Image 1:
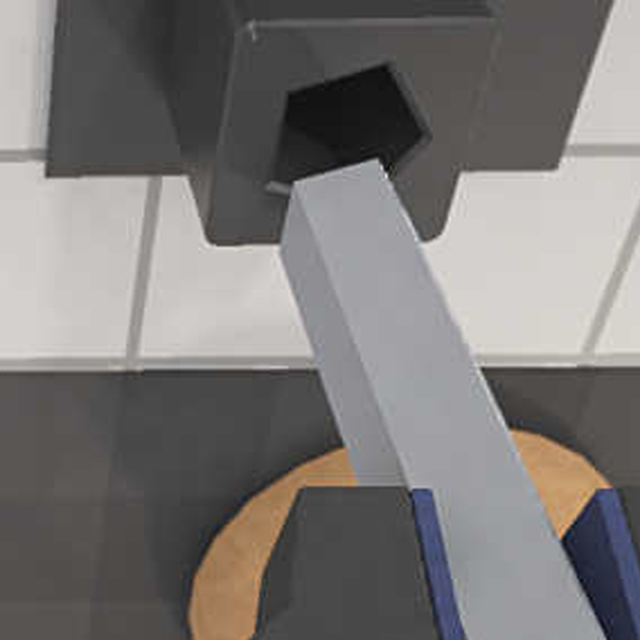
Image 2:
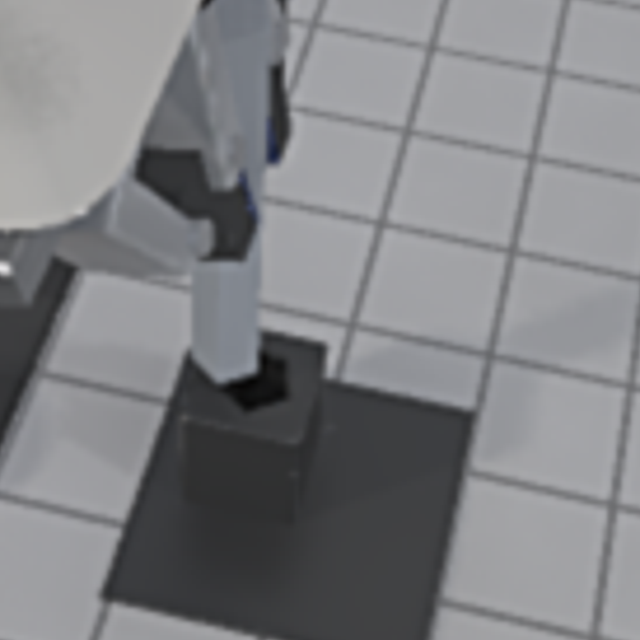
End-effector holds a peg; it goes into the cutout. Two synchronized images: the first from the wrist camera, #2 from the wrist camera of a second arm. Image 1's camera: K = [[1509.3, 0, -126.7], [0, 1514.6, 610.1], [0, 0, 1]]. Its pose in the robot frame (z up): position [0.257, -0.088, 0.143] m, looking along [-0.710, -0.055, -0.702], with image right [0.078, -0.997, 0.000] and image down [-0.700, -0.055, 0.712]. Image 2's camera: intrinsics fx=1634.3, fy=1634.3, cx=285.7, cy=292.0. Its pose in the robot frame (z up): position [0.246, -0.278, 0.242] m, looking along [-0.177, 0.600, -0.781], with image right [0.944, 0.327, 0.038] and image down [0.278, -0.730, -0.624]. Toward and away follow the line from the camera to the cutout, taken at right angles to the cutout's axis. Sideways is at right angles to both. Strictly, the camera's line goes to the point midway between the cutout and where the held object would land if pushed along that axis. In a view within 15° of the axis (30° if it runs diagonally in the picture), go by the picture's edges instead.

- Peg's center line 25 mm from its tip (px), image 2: (229, 254)
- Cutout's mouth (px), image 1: (345, 140)

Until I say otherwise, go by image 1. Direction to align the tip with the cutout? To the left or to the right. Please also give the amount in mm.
2.7 mm right

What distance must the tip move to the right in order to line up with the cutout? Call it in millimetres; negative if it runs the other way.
2.7
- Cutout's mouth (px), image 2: (255, 378)
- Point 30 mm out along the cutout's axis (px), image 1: (441, 356)
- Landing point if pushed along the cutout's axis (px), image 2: (227, 370)
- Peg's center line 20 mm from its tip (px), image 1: (400, 362)

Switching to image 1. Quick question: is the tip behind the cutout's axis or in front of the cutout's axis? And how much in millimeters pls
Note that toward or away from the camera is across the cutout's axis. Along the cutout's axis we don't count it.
3.9 mm behind

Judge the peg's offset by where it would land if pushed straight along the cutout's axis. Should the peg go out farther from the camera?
No
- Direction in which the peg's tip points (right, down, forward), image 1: [0.00, -0.71, 0.70]

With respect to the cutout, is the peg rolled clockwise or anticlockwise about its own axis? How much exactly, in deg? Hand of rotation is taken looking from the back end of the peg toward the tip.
0.9 deg clockwise
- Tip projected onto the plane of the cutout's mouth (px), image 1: (330, 192)
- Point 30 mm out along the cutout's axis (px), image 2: (259, 259)
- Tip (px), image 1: (341, 218)

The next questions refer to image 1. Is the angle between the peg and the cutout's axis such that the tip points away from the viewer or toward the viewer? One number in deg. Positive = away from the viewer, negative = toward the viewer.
0.0
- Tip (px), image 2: (227, 355)
